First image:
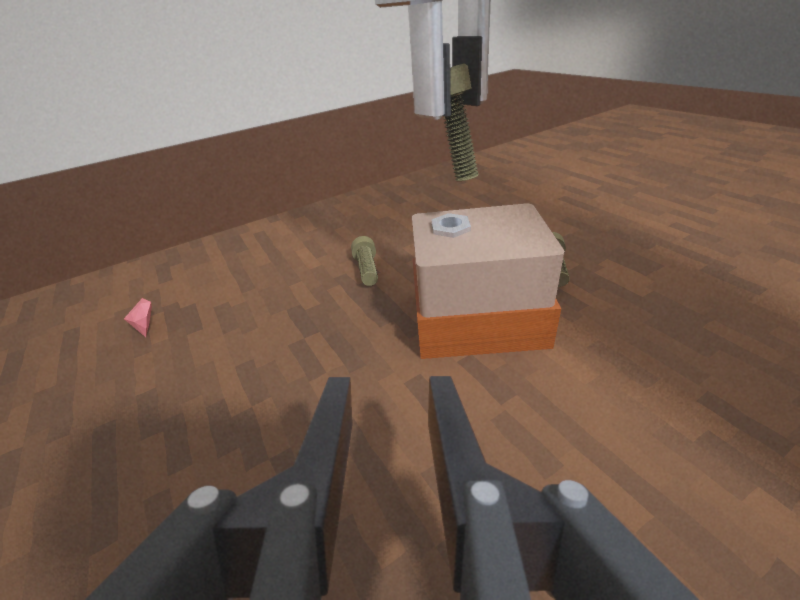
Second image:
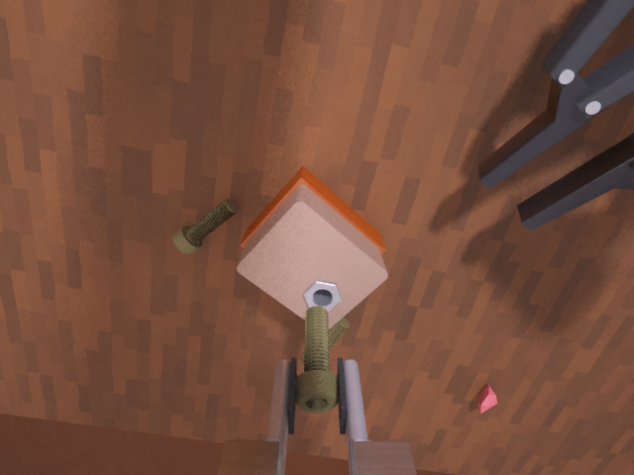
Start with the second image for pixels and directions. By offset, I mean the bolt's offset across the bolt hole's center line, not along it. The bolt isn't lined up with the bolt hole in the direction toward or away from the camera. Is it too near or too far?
Too near

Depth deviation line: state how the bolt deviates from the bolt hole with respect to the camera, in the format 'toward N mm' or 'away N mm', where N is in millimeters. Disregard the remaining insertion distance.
toward 6.7 mm

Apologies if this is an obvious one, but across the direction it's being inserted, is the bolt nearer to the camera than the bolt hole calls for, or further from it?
nearer

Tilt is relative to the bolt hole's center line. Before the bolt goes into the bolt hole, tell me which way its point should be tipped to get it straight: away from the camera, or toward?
Away

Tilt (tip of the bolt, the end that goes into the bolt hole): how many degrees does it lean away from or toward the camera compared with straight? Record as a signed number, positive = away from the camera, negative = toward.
-15°

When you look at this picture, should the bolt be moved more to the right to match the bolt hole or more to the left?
right
